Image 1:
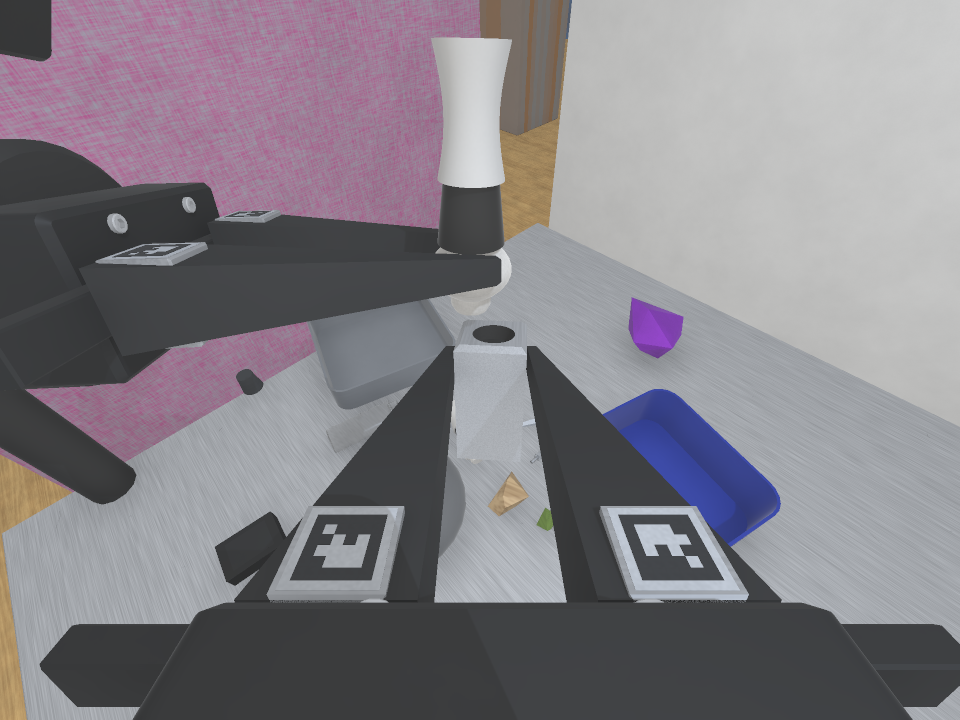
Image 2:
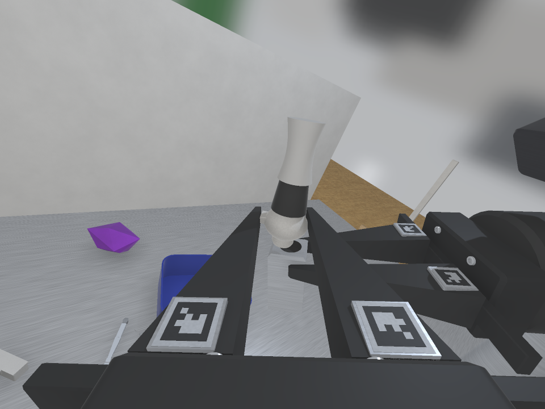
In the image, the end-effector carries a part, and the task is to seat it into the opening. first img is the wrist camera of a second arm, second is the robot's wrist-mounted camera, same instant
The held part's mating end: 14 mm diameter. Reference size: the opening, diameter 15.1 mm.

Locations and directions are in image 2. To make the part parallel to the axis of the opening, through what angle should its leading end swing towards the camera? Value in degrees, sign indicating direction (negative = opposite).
-1

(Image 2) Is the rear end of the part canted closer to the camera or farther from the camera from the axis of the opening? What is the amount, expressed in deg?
1° farther

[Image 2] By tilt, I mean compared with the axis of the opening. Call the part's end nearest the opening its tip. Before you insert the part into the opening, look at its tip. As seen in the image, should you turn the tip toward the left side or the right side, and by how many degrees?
The right side, 8 degrees

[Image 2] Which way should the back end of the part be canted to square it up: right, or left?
It should be canted left.

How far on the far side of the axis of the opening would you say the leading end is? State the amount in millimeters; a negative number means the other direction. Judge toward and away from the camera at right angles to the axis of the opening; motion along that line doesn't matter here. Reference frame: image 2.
-8.1

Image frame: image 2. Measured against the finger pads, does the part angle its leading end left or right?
Left

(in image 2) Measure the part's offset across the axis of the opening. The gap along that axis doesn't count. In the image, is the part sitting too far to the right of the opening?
No

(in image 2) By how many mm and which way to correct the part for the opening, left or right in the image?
5.8 mm right
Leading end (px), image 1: (470,307)
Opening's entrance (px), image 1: (493,333)
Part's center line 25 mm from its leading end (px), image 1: (471,238)
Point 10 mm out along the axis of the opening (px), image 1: (494,307)
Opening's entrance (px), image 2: (290,245)
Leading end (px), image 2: (281,242)
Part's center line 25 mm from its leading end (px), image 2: (288,208)
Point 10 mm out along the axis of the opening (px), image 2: (291,233)
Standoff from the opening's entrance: 7.8 mm
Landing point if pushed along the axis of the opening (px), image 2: (281,252)
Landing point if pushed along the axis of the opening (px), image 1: (471,327)
